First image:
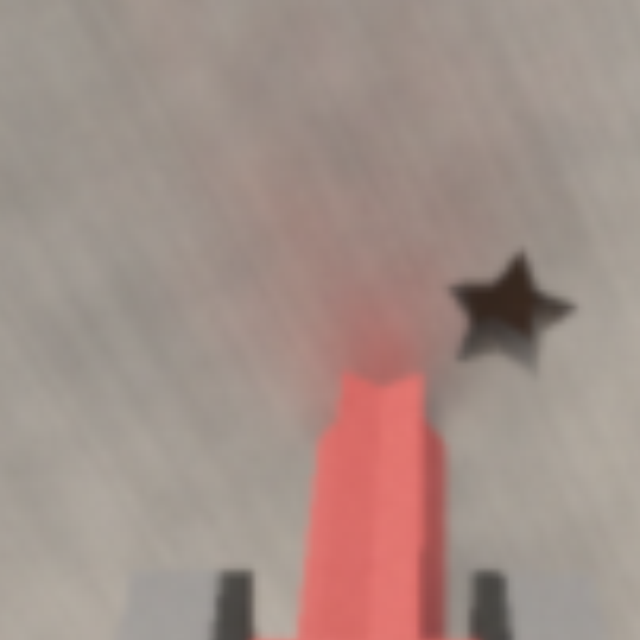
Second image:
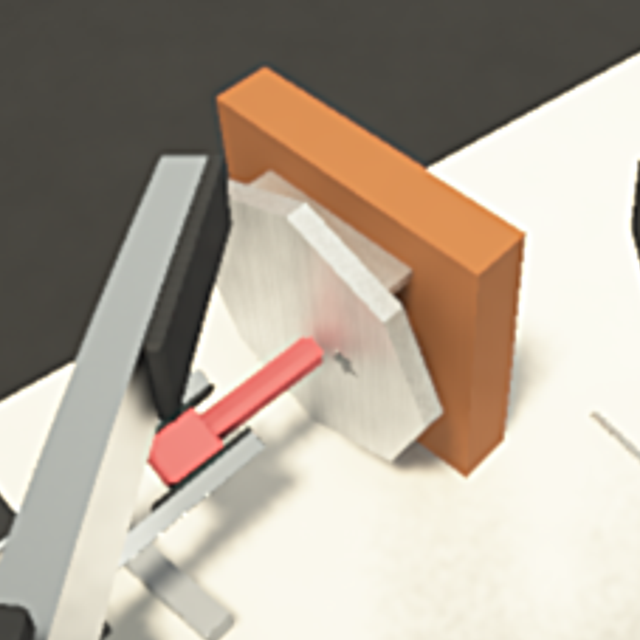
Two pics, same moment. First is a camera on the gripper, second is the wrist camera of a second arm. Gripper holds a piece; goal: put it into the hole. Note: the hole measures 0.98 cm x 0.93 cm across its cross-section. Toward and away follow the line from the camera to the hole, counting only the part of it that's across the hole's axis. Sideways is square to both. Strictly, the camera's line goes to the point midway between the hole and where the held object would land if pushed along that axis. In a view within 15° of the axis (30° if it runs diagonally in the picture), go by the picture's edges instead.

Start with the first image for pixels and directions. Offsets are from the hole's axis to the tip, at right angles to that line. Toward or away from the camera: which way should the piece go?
Toward the camera

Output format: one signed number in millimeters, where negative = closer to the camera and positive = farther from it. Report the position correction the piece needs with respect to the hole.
-7

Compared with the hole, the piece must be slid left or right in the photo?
Right

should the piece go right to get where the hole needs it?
yes

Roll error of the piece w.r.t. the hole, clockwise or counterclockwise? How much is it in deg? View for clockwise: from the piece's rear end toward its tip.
clockwise, 26°

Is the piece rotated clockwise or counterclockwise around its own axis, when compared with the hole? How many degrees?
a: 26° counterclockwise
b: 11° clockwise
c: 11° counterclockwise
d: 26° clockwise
d

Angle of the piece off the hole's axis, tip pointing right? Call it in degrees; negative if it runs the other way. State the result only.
2

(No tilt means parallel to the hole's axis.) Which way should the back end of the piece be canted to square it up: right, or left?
It should be canted right.

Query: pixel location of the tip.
(382, 421)

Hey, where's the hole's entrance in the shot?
(508, 316)

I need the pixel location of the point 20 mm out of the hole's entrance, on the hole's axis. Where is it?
(527, 438)

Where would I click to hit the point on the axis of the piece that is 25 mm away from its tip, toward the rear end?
(372, 602)

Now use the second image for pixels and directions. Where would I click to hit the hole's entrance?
(344, 363)

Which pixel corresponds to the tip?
(314, 348)

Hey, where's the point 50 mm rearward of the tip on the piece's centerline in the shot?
(171, 456)

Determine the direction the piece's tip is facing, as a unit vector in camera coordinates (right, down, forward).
[0.69, -0.50, 0.52]

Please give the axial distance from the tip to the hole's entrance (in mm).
0 mm

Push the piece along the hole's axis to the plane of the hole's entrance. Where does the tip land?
(315, 347)

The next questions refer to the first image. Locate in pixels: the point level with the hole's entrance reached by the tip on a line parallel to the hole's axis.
(382, 419)
